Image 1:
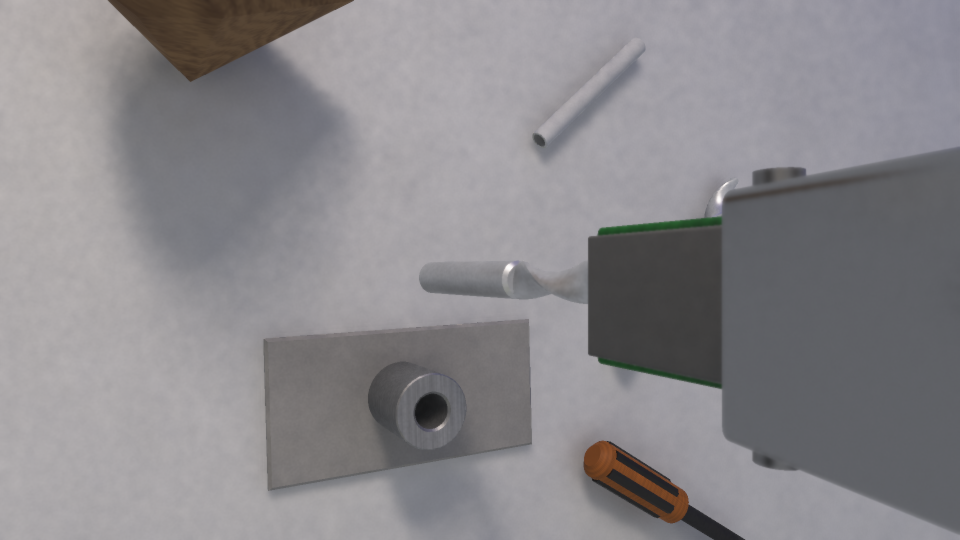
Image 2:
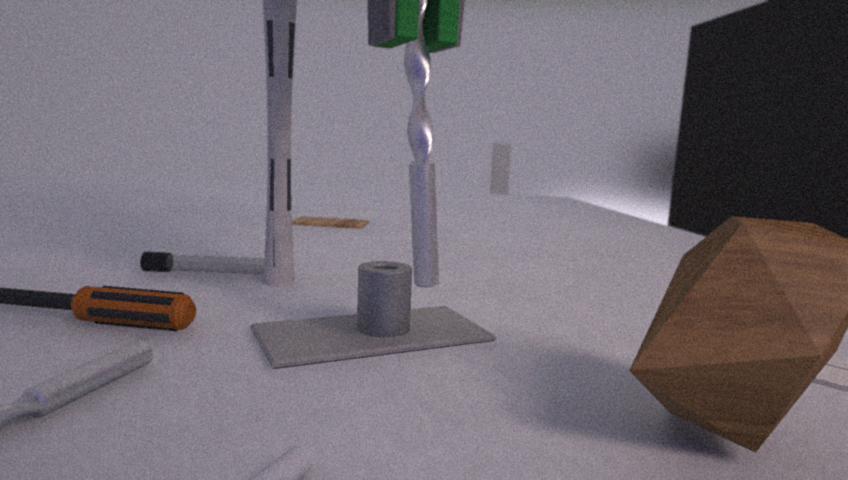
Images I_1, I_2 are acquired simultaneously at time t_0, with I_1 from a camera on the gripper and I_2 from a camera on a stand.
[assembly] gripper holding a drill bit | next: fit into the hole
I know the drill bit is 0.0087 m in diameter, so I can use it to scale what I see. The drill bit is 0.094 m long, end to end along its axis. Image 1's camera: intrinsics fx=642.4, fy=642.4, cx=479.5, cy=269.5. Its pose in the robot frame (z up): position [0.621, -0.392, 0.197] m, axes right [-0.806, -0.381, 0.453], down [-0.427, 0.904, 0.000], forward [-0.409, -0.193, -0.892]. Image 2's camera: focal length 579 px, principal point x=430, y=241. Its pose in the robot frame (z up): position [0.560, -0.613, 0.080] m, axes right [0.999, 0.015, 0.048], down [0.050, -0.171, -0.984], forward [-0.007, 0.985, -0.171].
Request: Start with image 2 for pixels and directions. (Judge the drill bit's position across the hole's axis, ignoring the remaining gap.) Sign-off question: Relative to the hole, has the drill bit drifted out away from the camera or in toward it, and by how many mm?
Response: In toward the camera, 34.7 mm
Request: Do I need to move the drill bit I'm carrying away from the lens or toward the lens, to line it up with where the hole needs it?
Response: I need to move it away from the lens.
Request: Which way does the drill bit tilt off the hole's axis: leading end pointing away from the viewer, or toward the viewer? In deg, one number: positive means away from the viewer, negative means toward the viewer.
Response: +2
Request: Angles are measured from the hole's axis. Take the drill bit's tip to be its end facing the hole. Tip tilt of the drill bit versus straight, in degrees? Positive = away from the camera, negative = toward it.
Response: +2°
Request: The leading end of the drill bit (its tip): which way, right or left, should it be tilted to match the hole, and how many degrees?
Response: Left, 5°
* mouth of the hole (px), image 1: x=432, y=411
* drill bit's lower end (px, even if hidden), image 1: x=431, y=277
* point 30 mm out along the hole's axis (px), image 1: x=480, y=436
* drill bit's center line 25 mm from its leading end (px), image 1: x=479, y=278
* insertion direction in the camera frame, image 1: [-0.45, 0.00, 0.89]
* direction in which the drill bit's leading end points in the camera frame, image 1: [-0.53, 0.00, 0.85]
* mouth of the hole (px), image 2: x=385, y=266
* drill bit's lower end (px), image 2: x=426, y=284
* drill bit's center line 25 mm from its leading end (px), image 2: x=423, y=212
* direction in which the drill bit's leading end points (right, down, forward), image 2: [0.04, 0.98, 0.21]
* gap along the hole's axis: 1.9 mm
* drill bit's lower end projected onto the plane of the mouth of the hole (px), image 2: x=426, y=290
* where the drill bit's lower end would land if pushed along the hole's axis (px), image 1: x=428, y=277
